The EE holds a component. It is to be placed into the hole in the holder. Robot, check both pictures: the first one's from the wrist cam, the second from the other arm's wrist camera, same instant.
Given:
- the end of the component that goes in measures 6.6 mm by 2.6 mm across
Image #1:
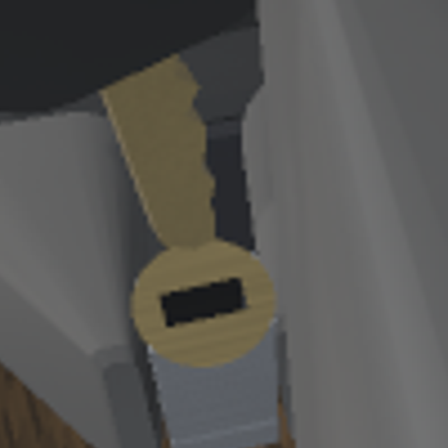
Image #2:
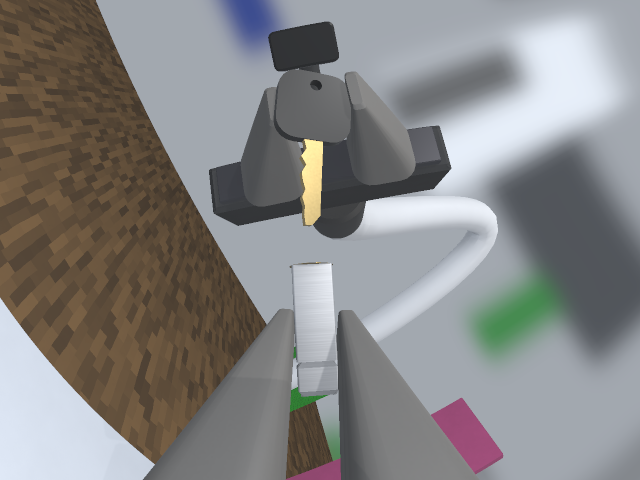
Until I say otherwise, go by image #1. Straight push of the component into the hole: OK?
No. Swing the component's tail end 6 deg right and 6 deg toward the camera, pivoting on its tip. Turn it 14 deg clockwise, as seen from its tail end. Move the component 2 mm toward the camera. Then guide it straight in.
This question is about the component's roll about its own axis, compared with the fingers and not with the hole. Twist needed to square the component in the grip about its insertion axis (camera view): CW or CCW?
CW
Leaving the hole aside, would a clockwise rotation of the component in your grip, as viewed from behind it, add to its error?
No
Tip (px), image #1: (198, 233)
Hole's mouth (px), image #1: (203, 302)
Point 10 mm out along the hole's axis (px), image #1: (197, 257)
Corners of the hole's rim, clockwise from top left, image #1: (158, 294), (240, 276), (248, 309), (166, 328)
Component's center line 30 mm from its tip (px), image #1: (126, 17)
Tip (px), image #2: (307, 225)
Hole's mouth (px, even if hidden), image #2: (311, 266)
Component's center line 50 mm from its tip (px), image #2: (315, 76)
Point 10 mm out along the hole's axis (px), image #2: (309, 232)
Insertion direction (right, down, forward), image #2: [0.06, 0.98, -0.21]
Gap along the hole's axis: 12 mm
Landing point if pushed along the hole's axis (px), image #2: (309, 265)
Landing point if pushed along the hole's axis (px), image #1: (205, 286)
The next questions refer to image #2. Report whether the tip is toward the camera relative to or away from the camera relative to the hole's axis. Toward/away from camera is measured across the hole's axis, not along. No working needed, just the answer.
Toward
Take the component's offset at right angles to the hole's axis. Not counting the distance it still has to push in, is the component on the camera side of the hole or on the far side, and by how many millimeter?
On the camera side, 1 mm.
